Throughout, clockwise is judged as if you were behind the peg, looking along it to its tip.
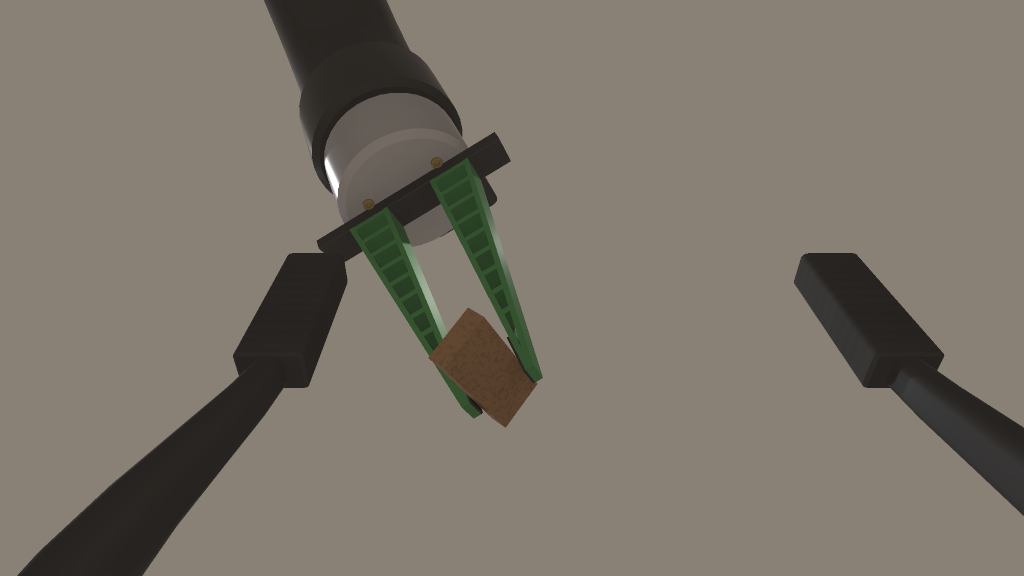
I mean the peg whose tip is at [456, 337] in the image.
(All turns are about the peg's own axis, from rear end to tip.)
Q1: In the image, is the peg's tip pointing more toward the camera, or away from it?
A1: Toward
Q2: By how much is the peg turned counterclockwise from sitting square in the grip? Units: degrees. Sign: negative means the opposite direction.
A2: -27
